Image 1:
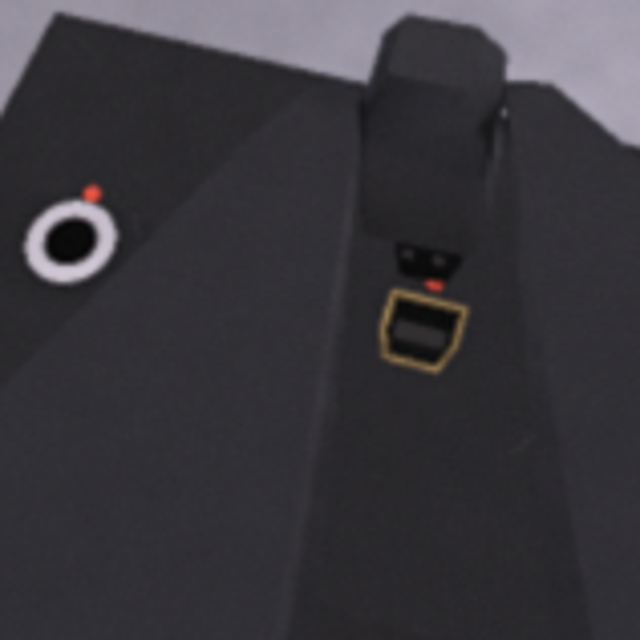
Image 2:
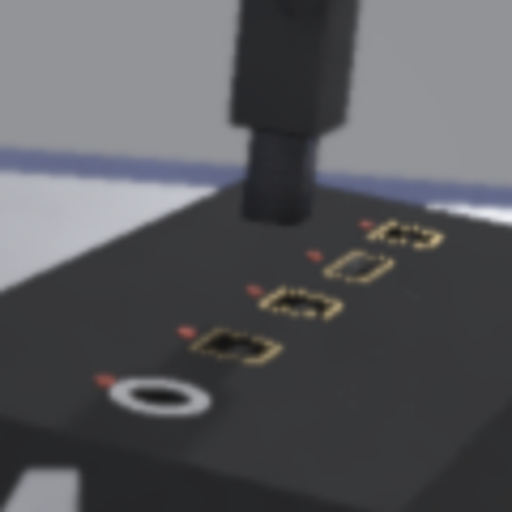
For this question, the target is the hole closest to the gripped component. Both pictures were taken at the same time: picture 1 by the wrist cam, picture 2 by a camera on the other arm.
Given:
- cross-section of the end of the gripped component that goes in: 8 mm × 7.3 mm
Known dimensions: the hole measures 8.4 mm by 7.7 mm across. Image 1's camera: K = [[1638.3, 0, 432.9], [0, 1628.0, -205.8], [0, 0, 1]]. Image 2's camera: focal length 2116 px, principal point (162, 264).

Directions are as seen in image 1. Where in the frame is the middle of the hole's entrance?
(420, 331)
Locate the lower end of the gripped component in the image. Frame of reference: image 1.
(429, 253)
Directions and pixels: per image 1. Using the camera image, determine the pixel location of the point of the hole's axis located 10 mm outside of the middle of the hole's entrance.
(419, 292)
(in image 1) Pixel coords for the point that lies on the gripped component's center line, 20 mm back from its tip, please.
(432, 161)
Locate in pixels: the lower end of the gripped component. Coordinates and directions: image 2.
(277, 218)
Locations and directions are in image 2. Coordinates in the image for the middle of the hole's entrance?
(302, 304)
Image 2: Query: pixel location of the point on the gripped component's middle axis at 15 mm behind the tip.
(289, 102)
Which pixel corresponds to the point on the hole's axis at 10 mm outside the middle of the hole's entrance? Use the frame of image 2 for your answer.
(312, 229)
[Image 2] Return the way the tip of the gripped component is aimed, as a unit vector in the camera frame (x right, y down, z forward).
[-0.09, 0.96, 0.25]
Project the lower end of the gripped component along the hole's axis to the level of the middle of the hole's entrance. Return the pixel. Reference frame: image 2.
(267, 296)
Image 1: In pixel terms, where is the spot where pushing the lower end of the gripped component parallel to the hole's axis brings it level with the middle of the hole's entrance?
(429, 295)
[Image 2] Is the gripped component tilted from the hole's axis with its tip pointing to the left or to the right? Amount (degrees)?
1 degree right
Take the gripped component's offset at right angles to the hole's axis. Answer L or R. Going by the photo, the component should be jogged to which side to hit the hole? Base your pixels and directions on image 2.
R
